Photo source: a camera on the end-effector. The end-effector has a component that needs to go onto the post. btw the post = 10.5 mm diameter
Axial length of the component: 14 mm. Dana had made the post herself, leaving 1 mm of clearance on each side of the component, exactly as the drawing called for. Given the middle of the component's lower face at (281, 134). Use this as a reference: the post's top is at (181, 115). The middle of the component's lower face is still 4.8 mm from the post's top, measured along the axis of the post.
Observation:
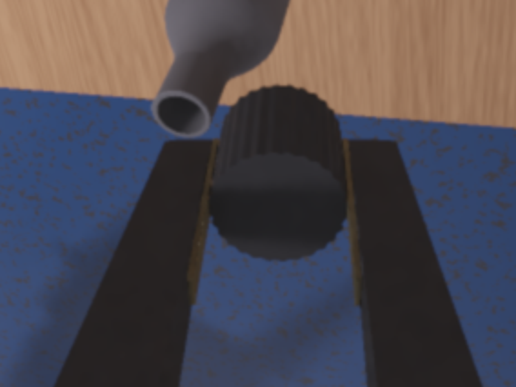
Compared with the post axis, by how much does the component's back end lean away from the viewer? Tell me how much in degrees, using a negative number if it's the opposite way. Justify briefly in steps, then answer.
If it were straight, the component would be seen about 49° from end-on
It's seen about 40° from end-on
Its back end leans 49 - 40 = 9° toward the viewer, so its leading end points away from the viewer
=> -9

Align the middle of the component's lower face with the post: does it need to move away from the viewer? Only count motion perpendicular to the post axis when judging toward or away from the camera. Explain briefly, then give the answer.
Leading end at (281, 134), post at (181, 115)
Gap along the axis ≈ 4.8 mm
Pushed straight on, it lands at (287, 111)
Its miss has a component of 39.5 px toward the viewer
Scale that way ≈ 4.34 px/mm
Offset = 39.5 / 4.34 = 9.1 mm
=> Yes

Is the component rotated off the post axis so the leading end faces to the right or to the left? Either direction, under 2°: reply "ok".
Left

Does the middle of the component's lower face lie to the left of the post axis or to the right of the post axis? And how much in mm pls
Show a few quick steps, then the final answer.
Leading end at (281, 134), post at (181, 115)
Gap along the axis ≈ 4.8 mm
Pushed straight on, it lands at (287, 111)
Its miss has a component of 98.7 px to the right
Scale that way ≈ 6.12 px/mm
Offset = 98.7 / 6.12 = 16.1 mm
=> Right, 16.1 mm

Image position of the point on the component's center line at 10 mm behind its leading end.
(279, 185)

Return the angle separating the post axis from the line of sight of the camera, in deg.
50°

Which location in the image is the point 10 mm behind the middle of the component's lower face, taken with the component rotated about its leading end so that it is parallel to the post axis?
(267, 191)

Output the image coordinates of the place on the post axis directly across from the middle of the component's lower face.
(171, 138)

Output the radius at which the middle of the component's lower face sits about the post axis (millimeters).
18.5 mm
